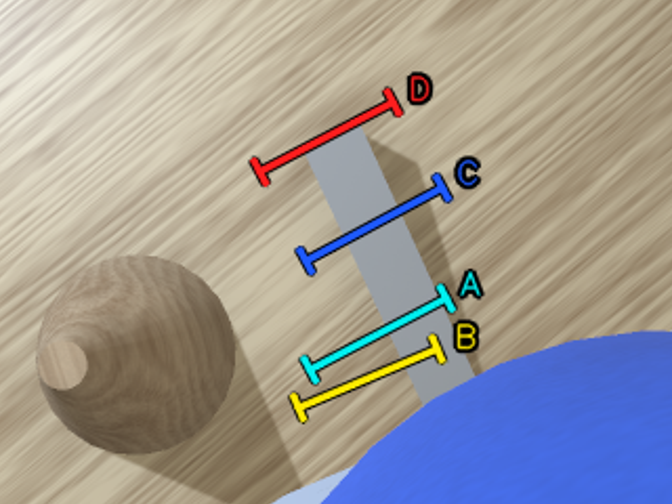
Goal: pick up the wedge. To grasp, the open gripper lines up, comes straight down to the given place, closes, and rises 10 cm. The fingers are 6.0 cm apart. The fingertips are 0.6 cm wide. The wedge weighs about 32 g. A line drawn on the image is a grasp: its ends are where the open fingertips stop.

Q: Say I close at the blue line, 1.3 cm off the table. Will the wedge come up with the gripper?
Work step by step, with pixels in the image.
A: Open fingertips: (305, 261) and (442, 187)
Way in: clear.
The fingers overlap it by 0.4 cm from their tips.
Width at the pads: 2.3 cm
Once gripped, the pads press on it head-on.
Weight: about 32 g
Center of mass: (379, 240), 0.6 cm horizontally from the middle of where it's gripped
The pads can hold that.
Answer: Yes.
